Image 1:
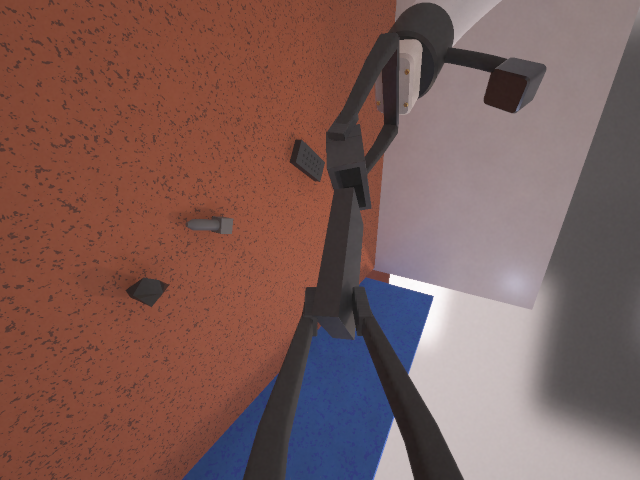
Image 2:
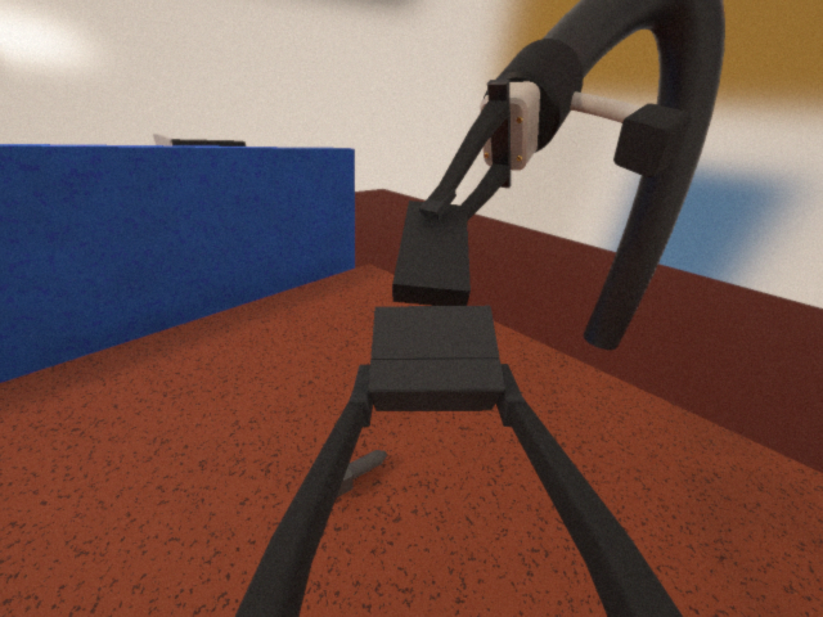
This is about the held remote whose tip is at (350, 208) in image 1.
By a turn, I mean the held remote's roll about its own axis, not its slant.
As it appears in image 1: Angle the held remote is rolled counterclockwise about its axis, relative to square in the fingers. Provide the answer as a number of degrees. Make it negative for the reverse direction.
17
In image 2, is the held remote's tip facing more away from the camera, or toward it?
toward
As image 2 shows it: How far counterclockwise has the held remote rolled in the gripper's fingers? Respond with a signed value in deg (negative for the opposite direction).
-17
